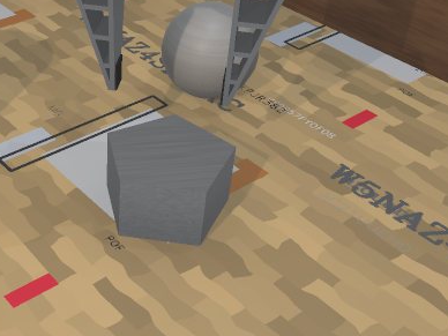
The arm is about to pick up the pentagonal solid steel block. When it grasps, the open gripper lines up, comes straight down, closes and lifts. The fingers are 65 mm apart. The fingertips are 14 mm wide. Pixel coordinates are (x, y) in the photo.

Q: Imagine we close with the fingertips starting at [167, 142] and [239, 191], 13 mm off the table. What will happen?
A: It slips out of the fingers as they lift.
